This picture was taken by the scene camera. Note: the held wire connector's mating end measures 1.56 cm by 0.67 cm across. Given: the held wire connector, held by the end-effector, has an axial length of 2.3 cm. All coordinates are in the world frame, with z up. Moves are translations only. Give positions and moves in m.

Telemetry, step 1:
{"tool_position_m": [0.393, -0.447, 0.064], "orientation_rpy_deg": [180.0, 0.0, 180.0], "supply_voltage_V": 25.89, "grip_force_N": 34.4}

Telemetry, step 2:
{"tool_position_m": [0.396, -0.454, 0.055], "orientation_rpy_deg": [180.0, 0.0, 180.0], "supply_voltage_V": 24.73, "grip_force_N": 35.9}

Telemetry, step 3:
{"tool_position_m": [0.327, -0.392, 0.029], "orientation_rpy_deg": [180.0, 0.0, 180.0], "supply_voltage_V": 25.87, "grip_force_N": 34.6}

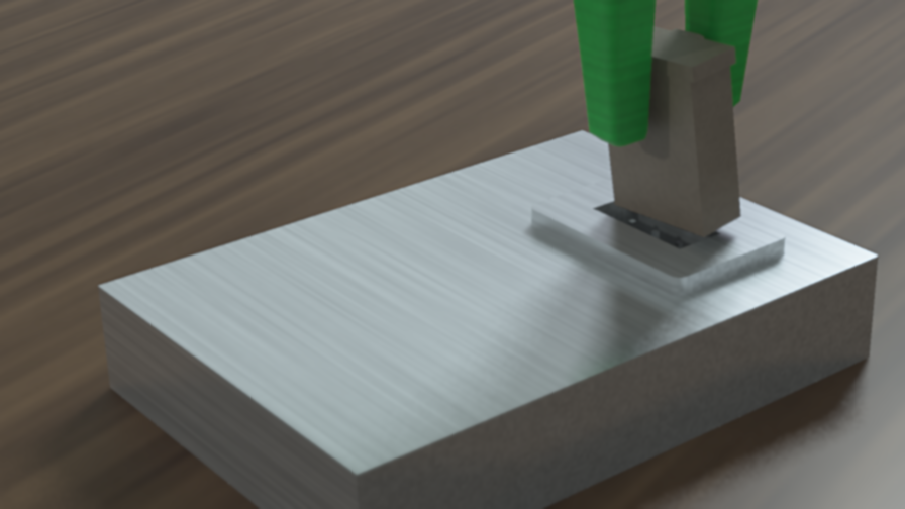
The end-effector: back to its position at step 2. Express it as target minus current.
[0.069, -0.062, 0.026]
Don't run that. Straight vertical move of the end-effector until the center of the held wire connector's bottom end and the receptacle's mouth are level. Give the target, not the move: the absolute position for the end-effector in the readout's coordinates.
[0.327, -0.392, 0.028]
